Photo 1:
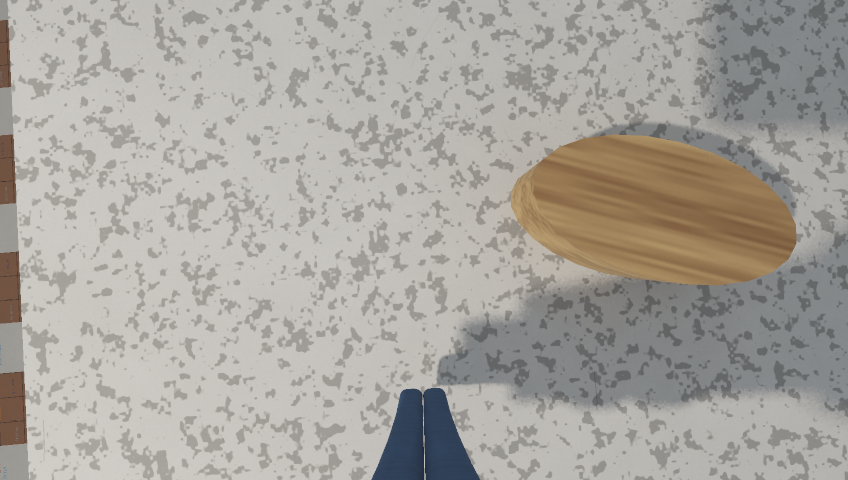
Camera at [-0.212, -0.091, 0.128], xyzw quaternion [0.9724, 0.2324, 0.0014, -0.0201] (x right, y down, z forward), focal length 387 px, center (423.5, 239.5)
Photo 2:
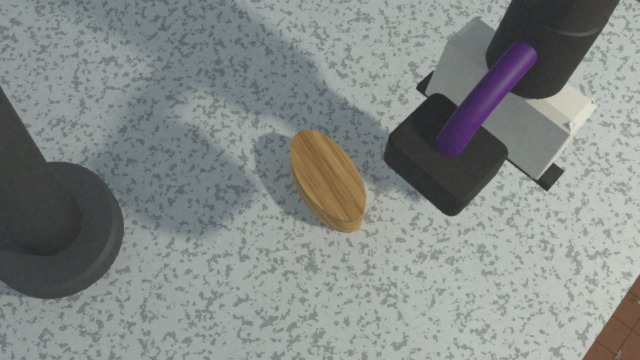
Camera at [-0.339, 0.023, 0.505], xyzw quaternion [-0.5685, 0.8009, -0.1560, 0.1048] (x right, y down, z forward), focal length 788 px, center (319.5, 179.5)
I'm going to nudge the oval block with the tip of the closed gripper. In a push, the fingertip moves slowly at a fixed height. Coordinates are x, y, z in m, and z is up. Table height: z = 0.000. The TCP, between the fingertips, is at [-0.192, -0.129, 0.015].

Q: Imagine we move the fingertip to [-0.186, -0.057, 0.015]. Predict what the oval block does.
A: It slides, and turns clockwise by about 20° (seen from above).

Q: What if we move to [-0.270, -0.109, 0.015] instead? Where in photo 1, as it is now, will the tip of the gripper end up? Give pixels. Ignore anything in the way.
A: [214, 219]
